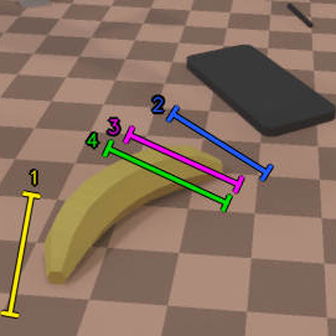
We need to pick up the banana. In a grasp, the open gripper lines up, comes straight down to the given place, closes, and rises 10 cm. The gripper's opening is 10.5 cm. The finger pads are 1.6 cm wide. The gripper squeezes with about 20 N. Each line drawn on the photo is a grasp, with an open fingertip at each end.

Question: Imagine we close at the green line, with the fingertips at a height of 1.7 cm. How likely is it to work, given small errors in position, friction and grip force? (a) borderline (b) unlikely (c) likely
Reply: b
